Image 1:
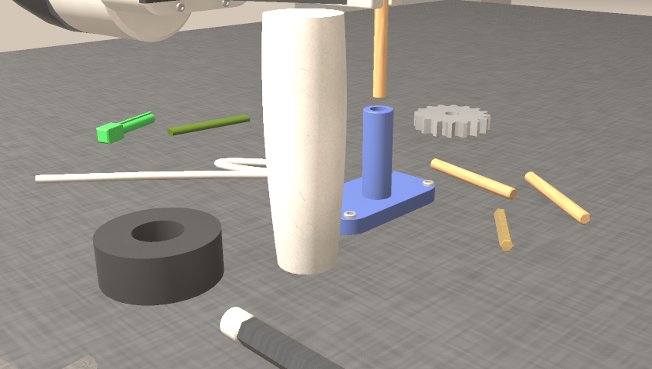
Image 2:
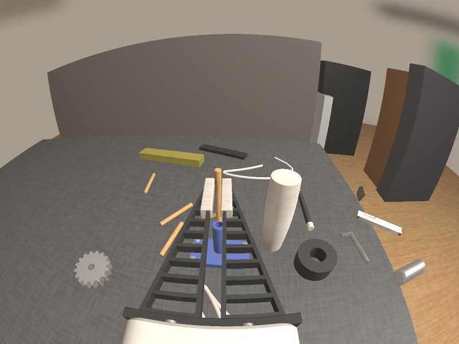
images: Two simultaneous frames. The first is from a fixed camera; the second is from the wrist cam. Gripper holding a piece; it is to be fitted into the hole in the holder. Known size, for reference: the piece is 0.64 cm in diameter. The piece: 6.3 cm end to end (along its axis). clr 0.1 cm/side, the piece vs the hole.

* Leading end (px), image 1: (379, 97)
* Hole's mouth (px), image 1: (378, 108)
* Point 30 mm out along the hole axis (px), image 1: (379, 47)
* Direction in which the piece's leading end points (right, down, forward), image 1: [0.00, 0.94, 0.35]
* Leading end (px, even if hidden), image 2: (219, 220)
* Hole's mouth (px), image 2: (218, 224)
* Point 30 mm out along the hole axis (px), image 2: (218, 203)
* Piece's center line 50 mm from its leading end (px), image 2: (218, 181)
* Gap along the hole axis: 5.8 mm
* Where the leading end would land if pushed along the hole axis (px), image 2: (219, 224)
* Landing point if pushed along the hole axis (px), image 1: (379, 109)
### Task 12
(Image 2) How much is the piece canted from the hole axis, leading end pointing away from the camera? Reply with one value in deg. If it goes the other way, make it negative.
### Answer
0
